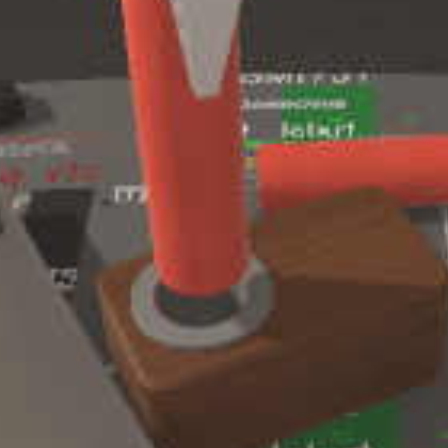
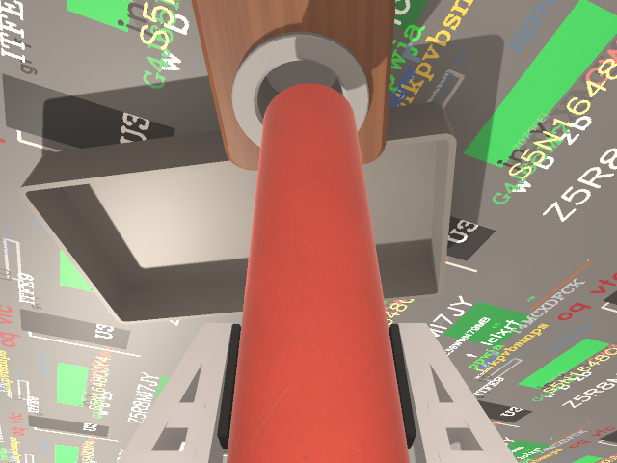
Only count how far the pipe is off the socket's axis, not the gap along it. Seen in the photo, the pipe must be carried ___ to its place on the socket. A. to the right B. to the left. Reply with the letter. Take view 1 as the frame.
B
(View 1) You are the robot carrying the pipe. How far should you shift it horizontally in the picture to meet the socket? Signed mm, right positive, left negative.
-1 mm
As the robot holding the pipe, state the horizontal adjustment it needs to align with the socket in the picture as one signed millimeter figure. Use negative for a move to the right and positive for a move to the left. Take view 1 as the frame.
+1 mm
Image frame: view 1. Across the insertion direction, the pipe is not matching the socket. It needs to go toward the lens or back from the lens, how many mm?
Back from the lens, 2 mm.
